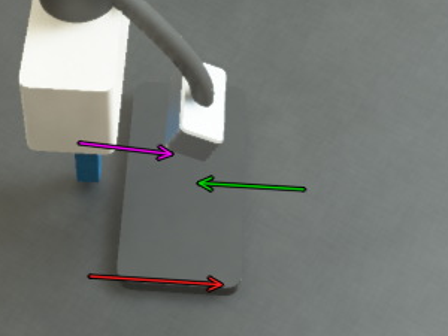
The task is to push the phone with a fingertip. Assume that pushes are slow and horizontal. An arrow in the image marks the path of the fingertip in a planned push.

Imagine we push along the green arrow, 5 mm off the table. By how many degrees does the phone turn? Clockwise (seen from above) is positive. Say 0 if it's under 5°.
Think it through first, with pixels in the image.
The push goes from (303, 189) to (199, 183).
In the image, it goes mostly left.
The center of mass is at (184, 182).
The push's line passes through the center of mass.
Pushing left, through the center of mass, slides it with almost no turn.
Answer: 0
